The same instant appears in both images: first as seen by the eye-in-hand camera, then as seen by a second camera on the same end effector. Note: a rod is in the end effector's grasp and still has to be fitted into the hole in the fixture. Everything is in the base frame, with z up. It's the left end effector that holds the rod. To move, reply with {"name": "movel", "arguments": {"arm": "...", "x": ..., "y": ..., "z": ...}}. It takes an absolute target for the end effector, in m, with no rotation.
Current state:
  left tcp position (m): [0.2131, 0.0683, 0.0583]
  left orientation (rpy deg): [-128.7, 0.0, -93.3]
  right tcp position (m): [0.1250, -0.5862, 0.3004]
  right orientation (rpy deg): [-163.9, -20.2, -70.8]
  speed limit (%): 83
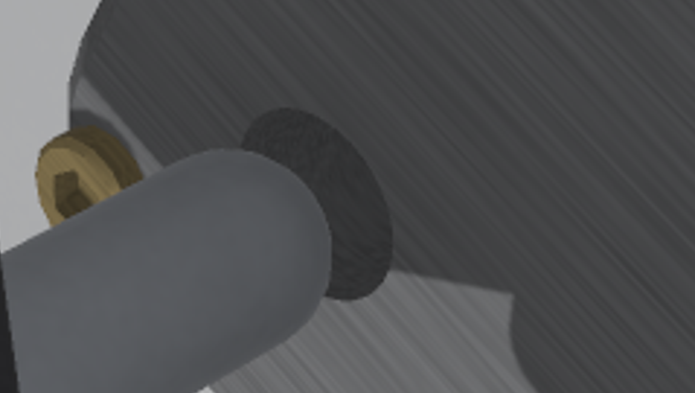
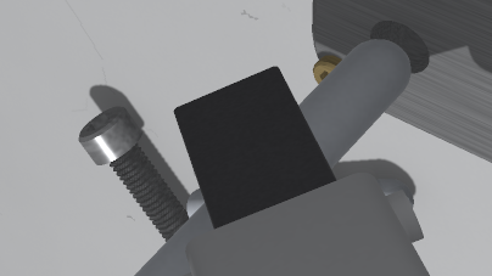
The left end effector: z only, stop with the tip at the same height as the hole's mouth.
{"name": "movel", "arguments": {"arm": "left", "x": 0.2131, "y": 0.0683, "z": 0.0573}}
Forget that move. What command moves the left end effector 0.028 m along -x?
{"name": "movel", "arguments": {"arm": "left", "x": 0.1851, "y": 0.0683, "z": 0.0583}}
